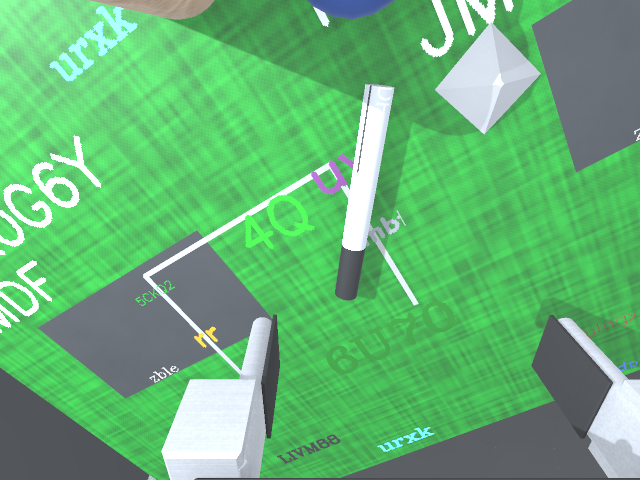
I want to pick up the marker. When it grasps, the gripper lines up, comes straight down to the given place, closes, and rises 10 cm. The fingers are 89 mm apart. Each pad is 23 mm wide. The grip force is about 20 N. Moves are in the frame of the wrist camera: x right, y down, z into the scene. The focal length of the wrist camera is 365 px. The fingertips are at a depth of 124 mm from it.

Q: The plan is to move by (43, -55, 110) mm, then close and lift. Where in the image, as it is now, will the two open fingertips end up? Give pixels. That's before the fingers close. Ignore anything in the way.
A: (364, 207) and (502, 207)

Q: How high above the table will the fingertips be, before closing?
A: 7 mm

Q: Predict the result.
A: A finger hits the marker on the way in.

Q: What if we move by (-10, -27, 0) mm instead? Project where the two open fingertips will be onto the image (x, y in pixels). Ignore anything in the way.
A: (250, 260) and (511, 261)

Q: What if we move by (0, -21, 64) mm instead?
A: (292, 265) and (464, 265)

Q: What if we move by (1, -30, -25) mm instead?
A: (270, 256) and (596, 257)

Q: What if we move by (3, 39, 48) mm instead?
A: (297, 394) and (485, 394)

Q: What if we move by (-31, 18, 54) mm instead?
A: (228, 346) and (410, 346)

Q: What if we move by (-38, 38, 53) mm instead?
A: (212, 387) and (395, 388)

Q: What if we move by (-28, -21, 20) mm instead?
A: (214, 274) and (438, 274)

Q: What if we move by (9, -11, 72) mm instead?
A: (310, 284) and (475, 284)
